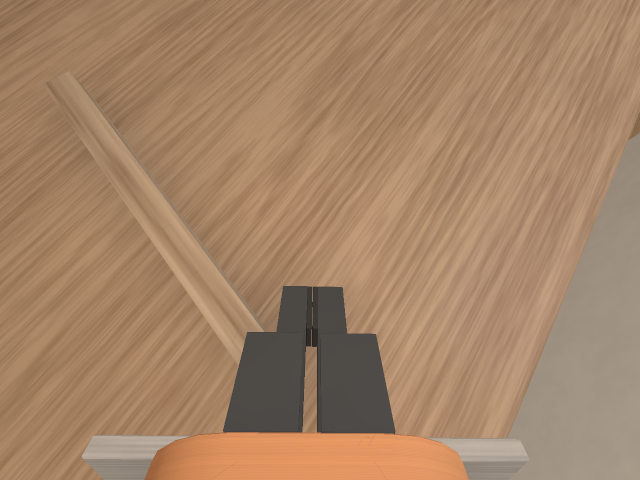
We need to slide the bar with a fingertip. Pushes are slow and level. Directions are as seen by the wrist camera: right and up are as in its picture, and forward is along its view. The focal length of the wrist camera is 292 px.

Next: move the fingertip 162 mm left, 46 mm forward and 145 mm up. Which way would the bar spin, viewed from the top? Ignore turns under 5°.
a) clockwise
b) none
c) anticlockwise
b
